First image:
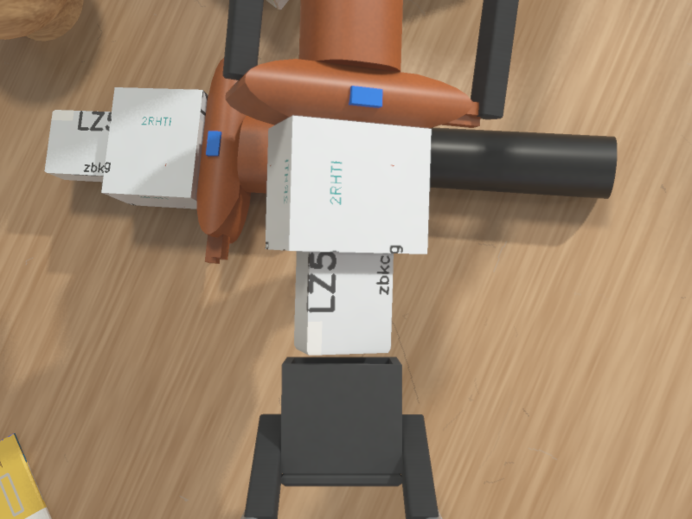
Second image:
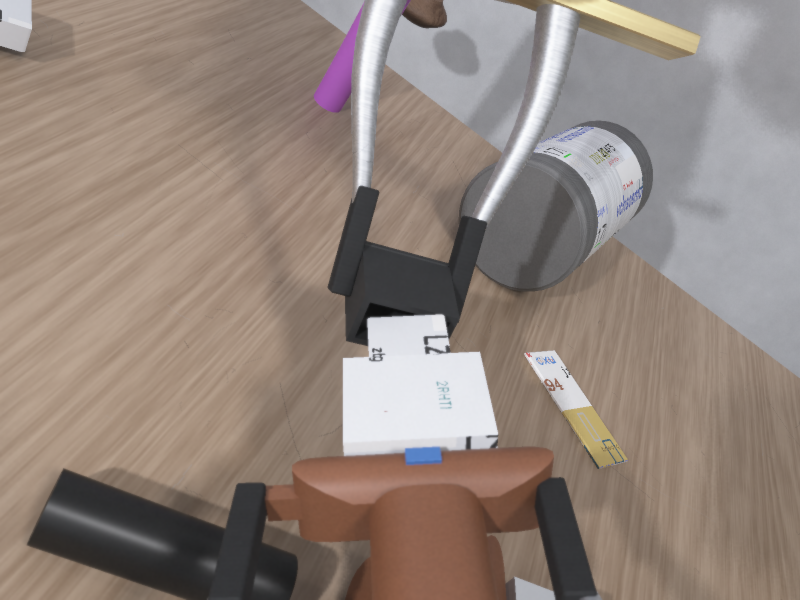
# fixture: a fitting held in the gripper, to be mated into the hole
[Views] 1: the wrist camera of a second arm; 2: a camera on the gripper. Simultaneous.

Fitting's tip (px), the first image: (341, 350)
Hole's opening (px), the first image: (341, 360)
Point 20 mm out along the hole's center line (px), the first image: (342, 273)
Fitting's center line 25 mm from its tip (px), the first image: (345, 241)
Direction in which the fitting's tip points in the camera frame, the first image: [-0.03, 1.00, 0.02]
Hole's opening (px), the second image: (402, 330)
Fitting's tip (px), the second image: (405, 330)
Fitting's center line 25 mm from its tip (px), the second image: (412, 392)
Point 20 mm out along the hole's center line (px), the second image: (408, 381)
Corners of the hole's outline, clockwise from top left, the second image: (369, 302), (450, 322), (433, 356), (354, 337)
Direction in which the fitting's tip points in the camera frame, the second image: [-0.06, -0.56, 0.82]
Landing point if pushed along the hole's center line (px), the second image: (405, 324)
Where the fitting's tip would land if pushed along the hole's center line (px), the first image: (341, 361)

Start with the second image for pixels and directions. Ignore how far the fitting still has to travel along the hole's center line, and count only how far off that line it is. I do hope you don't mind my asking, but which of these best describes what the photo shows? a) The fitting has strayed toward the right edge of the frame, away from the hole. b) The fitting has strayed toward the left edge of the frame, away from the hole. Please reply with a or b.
a

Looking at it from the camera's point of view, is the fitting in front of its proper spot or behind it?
front

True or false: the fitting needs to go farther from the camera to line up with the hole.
True

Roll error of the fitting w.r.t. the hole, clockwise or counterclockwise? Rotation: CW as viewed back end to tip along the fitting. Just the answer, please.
Counterclockwise

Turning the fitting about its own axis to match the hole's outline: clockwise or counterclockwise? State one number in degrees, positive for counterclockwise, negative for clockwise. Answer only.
-21

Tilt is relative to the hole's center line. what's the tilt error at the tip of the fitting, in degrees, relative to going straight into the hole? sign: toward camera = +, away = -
-3°

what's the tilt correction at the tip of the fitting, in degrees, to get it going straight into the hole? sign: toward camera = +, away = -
+3°

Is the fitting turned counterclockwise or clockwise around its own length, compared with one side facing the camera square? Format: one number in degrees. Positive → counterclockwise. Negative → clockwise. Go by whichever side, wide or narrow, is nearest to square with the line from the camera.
-4

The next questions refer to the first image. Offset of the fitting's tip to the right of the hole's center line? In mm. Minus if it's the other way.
0.0

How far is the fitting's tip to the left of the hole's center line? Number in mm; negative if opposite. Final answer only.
0.0

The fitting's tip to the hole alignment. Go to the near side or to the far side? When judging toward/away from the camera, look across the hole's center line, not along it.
Far side

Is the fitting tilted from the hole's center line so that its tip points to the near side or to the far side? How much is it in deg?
3° to the far side

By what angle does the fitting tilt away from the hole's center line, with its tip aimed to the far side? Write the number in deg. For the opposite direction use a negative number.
3
